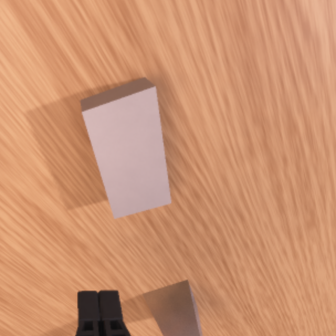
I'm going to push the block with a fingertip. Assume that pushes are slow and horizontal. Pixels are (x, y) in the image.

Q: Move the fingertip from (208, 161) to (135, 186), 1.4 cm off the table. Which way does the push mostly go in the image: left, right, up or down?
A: left

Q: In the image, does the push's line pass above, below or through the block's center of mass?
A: Below it

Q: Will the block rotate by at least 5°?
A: Yes
